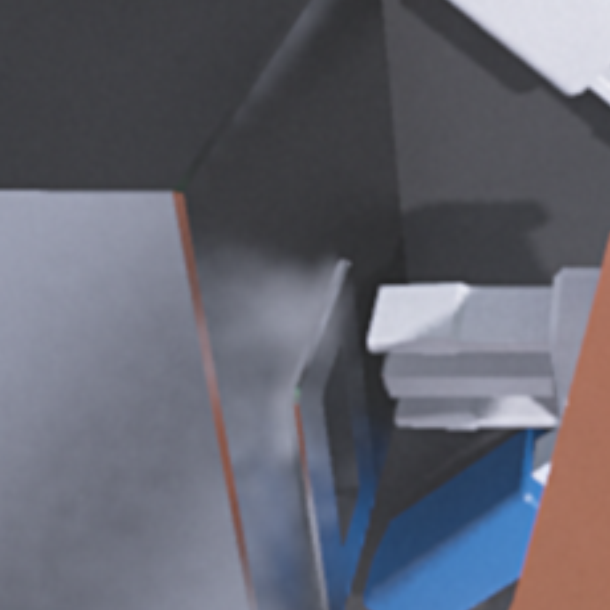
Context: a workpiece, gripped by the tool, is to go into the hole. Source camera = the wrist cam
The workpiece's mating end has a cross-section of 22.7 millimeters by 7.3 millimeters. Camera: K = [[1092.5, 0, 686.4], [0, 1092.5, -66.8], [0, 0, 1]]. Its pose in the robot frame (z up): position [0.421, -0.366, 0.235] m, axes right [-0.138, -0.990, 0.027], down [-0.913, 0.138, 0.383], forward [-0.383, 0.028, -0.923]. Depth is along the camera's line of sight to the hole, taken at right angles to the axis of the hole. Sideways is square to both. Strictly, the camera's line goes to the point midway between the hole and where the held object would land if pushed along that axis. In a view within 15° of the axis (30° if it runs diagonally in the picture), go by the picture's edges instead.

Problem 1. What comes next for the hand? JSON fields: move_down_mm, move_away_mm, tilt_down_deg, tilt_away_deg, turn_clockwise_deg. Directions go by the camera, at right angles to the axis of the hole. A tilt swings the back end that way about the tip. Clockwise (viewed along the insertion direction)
{"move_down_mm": 9.6, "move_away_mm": -8.3, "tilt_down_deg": 0, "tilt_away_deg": 2, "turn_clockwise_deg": 17}
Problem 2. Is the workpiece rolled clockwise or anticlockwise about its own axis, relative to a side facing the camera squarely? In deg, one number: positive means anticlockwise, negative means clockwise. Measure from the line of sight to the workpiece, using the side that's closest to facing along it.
-29
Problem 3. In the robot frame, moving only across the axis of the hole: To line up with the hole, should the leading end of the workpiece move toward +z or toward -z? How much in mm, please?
+z, 12.6 mm
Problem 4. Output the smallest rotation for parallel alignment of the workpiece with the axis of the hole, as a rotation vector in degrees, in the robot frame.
[2, 0, -1]
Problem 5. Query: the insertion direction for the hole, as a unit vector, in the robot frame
[0.16, 0.99, 0.00]
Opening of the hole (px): (341, 446)
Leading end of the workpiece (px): (390, 358)
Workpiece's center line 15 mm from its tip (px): (511, 358)
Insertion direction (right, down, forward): [-1.00, -0.01, -0.04]
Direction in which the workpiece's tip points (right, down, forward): [-1.00, 0.00, 0.00]
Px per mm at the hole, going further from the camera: 2.3
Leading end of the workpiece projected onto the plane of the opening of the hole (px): (368, 358)
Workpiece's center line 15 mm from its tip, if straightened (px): (512, 358)
